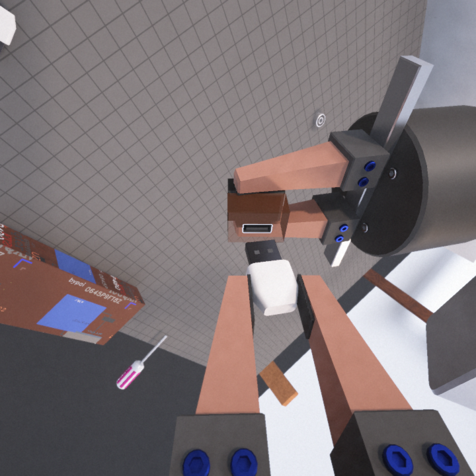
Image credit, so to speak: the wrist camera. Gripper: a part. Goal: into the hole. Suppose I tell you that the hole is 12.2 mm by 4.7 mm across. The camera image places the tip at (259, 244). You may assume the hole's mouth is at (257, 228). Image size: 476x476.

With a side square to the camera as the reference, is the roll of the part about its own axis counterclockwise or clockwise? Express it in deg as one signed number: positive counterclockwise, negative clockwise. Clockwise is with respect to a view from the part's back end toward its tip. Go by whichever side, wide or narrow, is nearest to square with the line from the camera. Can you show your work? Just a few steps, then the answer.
Across its tip, its midline runs from (245, 245) to (273, 242)
Square to the camera, that would run from (245, 248) to (273, 239)
So it's rolled about 18° clockwise
Final answer: -18
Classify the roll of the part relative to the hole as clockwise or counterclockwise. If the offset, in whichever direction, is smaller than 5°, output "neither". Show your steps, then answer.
Across its tip, its midline runs from (245, 245) to (273, 242)
Matched to the hole, that would run from (245, 246) to (273, 242)
So it's rolled about 1° clockwise
Final answer: neither
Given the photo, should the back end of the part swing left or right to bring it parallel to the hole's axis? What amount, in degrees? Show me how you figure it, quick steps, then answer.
Tip at (259, 244)
20 mm back along its center line: (272, 286)
If it were straight, that would be at (263, 286)
The difference has a component of 9.1 px right
At about 2.82 px/mm, that's 9.1 / 2.82 = 3.2 mm
Its back end leans asin(3.2 / 20) = 9° that way, so its tip points left
Final answer: 9° left
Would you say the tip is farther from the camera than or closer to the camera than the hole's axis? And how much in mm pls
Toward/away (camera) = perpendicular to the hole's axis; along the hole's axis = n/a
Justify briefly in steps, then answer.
Tip at (259, 244), hole at (257, 228)
Gap along the axis ≈ 11.5 mm
Pushed straight in, it lands at (257, 224)
Its miss has a component of 4.0 px closer to the camera
Scale that way ≈ 1.63 px/mm
Offset = 4.0 / 1.63 = 2.5 mm
Final answer: 2.5 mm closer
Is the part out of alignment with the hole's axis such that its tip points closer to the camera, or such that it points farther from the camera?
Closer
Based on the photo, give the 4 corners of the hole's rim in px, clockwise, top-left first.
(243, 224), (271, 224), (270, 232), (243, 232)
